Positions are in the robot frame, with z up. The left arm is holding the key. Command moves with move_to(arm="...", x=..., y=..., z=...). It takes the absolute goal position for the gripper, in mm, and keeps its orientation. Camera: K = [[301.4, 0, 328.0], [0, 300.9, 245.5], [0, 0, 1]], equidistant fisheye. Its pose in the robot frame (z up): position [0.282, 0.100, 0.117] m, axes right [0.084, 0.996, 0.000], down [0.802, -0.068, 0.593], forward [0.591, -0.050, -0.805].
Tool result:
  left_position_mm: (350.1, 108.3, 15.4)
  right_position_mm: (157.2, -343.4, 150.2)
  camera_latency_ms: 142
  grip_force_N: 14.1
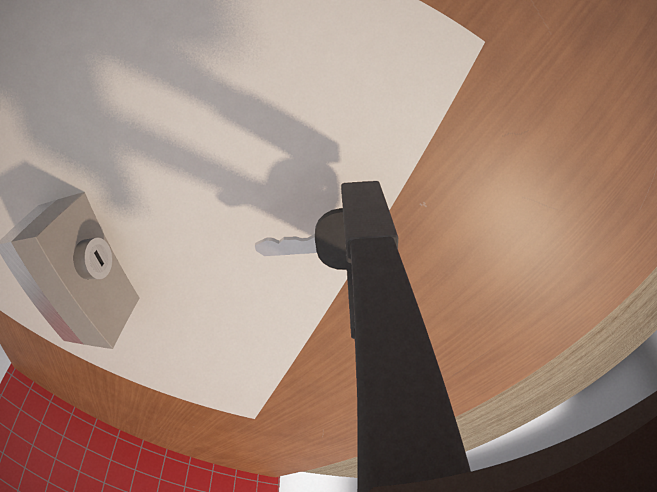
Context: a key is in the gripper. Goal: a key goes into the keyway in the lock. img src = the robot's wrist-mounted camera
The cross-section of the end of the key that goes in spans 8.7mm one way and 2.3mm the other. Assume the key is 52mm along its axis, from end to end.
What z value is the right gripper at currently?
150.2 mm
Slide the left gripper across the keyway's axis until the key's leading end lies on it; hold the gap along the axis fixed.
move_to(arm="left", x=350.1, y=108.3, z=15.4)
